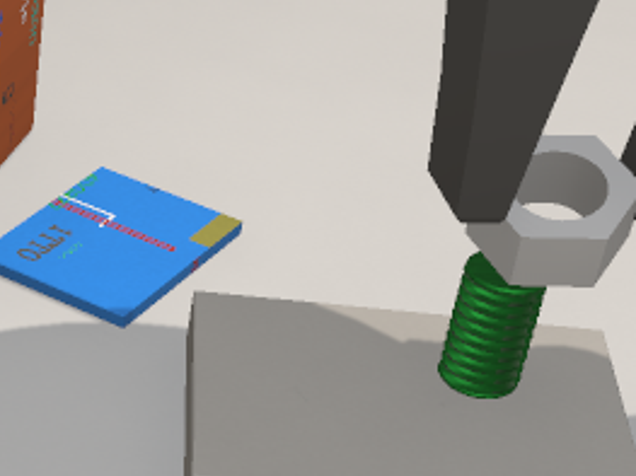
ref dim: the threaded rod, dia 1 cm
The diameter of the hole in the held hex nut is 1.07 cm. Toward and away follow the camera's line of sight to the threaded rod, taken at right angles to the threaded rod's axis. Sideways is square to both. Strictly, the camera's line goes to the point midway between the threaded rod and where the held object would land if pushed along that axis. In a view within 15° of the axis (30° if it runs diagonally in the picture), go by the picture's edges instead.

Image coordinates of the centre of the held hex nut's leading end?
(546, 236)
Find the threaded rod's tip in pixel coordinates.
(507, 269)
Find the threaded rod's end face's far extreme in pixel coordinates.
(513, 249)
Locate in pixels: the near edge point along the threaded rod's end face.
(501, 289)
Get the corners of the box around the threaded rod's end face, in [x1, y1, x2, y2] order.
[466, 247, 549, 291]
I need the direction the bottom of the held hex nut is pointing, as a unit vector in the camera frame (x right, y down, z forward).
[0.10, 0.57, 0.82]
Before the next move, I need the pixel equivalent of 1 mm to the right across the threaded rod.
8.8
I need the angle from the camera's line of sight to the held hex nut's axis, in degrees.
43°
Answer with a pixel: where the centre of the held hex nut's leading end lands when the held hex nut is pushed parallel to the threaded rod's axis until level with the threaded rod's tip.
(536, 268)
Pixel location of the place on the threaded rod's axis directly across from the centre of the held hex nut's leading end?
(516, 236)
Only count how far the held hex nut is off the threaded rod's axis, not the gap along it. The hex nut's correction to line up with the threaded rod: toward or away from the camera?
Toward
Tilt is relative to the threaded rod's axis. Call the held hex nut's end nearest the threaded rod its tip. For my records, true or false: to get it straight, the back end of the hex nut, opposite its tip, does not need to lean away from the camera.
False
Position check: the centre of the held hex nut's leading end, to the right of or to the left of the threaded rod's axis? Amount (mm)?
Right, 3.2 mm
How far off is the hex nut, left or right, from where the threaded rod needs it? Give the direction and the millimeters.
3.2 mm right
